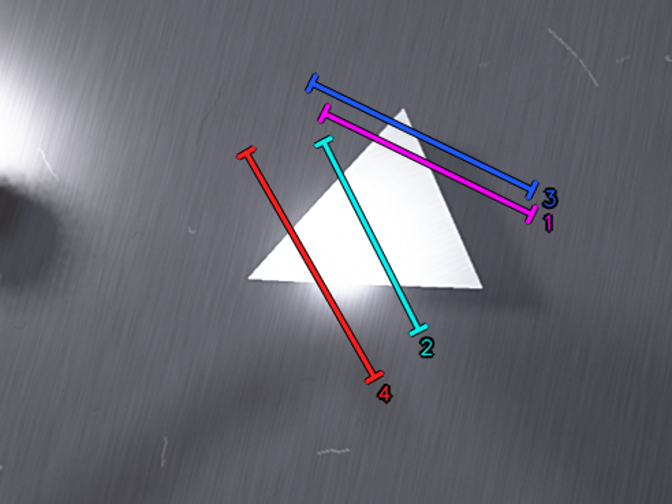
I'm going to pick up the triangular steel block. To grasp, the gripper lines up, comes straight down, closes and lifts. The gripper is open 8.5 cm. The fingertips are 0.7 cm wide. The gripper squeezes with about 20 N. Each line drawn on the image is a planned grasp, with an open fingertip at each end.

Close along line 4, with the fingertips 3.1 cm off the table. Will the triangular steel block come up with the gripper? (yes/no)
no
